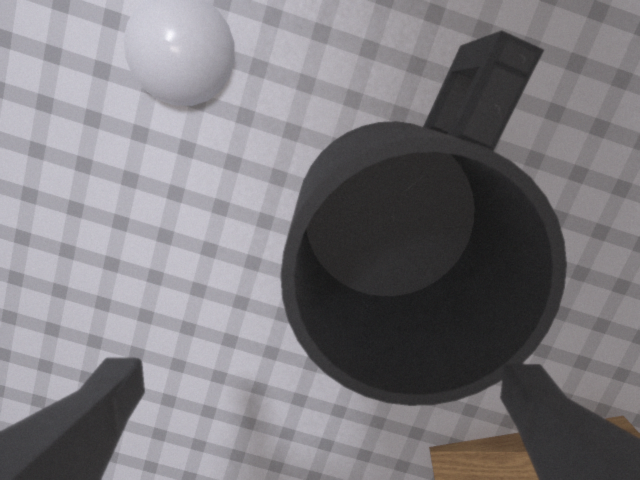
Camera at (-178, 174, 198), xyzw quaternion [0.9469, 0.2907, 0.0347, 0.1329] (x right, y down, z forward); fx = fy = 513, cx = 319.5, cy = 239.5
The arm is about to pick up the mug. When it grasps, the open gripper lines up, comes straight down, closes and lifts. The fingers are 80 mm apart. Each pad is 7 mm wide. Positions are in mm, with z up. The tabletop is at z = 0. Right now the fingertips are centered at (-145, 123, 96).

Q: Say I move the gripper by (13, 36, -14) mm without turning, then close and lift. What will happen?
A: The fingers miss it, and close on air.

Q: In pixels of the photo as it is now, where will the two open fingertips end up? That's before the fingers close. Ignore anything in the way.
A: (285, 262) and (622, 266)

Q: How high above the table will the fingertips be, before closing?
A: 82 mm
